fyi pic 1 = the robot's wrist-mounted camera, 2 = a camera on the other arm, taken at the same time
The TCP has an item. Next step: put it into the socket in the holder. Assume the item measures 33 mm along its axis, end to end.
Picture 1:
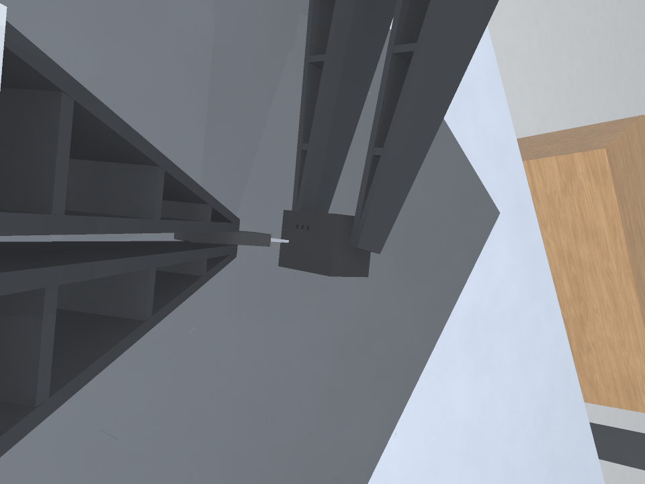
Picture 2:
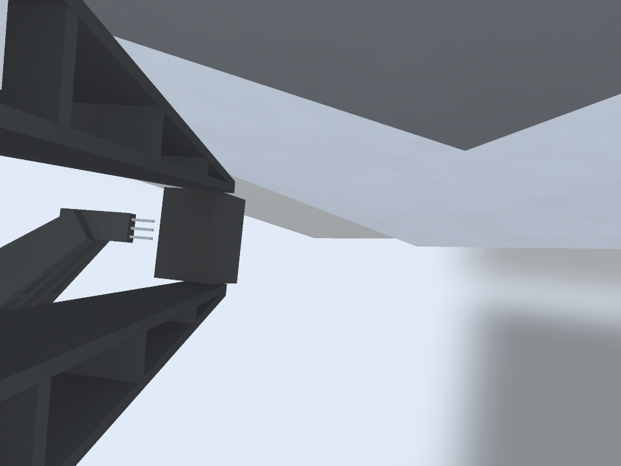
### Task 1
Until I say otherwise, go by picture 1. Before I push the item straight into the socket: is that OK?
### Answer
No. Shift the item 4 mm up in the image and 1 mm away from the camera. Then slide it straight in.
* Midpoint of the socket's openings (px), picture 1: x=302, y=227
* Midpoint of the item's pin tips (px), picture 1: x=282, y=240
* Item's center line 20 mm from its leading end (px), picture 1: x=224, y=236
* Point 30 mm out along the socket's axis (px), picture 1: x=218, y=219
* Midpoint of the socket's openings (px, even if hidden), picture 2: x=169, y=225
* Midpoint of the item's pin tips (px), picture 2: x=152, y=229
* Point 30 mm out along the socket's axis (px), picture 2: x=82, y=218
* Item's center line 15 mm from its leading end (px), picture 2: x=110, y=226
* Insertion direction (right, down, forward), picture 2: [0.95, 0.07, -0.31]
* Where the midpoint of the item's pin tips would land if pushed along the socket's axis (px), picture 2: x=177, y=232
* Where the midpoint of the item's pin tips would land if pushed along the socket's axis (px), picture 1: x=304, y=242
